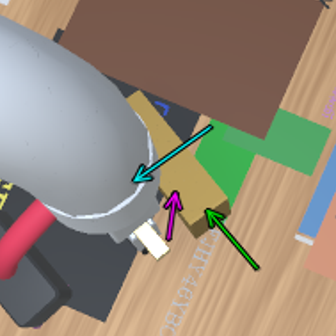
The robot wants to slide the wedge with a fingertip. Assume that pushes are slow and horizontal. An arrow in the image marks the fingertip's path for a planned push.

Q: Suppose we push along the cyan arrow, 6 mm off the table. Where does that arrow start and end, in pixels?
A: From (210, 127) to (135, 180)

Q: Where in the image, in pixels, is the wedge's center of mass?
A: (178, 176)

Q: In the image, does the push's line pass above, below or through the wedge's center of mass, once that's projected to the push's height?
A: Above it

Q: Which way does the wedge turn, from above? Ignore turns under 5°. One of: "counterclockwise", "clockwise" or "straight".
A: counterclockwise
